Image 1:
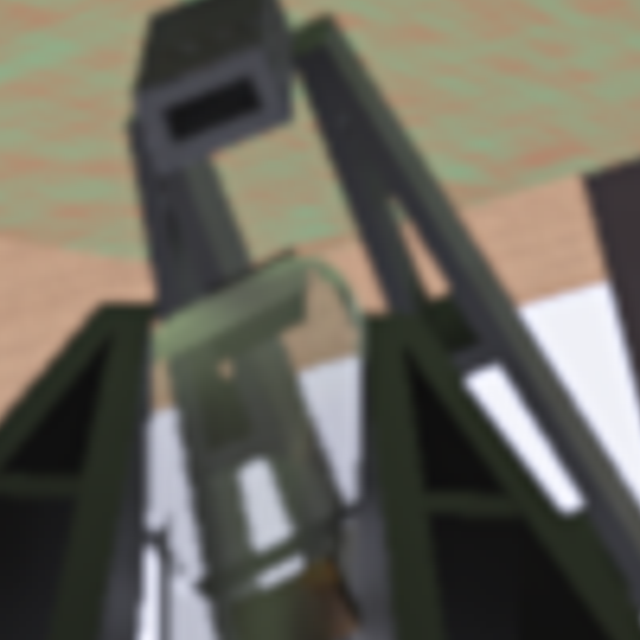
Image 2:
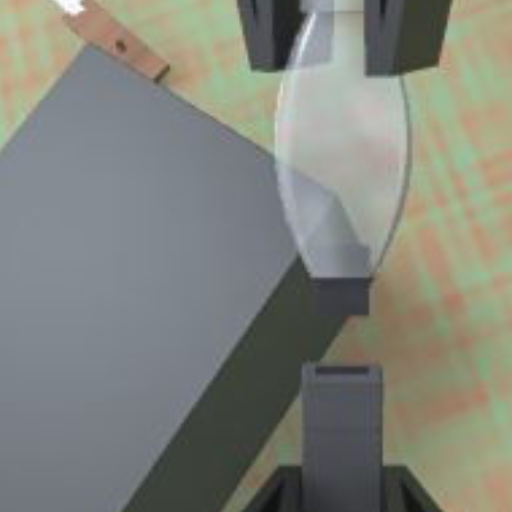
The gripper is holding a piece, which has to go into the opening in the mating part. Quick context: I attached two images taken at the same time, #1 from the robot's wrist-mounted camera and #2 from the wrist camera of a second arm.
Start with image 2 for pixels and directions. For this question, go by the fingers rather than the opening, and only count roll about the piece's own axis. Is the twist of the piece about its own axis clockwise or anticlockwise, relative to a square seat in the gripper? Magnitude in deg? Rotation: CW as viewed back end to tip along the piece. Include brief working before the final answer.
Across its tip, its midline runs from x=316, y=315 to x=368, y=313
Square in the fingers, that would run from x=318, y=310 to x=366, y=317
So it's rolled about 29° anticlockwise
Final answer: anticlockwise, 29°
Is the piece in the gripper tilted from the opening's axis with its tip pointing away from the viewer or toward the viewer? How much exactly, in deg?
0°
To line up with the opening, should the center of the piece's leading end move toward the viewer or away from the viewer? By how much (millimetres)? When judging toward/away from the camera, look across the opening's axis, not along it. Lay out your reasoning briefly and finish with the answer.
Image 2: tip at x=342, y=314, opening at x=342, y=370
Image 1: tip at x=258, y=280, opening at x=212, y=109
Let g be the gap along the axis, d the offset away from image 2's camera, and s the offset to the right in image 2
s ≈ 0.1 mm
In image 2 it looks 6.4 mm out along the axis: 0.93 g + 0.37 d = 6.4
In image 1 it looks 10.3 mm out along the axis: 0.28 g - 0.85 d - 0.45 s = 10.3
Solving: g = 10.4 mm, d = -8.8 mm
Final answer: away, 8.8 mm
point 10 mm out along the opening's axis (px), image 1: x=207, y=153
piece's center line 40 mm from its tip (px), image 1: x=247, y=578
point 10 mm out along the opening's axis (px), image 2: x=342, y=294
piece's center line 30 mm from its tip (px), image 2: x=342, y=60
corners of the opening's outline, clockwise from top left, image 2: x=315, y=366, x=368, y=366, x=369, y=374, x=315, y=374
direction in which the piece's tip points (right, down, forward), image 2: [0.00, 0.99, 0.11]
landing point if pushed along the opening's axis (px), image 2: x=342, y=398
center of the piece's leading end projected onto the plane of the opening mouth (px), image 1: x=260, y=227
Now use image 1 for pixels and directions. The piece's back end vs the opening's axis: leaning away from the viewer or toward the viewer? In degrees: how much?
0°
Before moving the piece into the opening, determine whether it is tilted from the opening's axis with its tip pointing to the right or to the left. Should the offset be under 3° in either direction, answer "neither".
neither
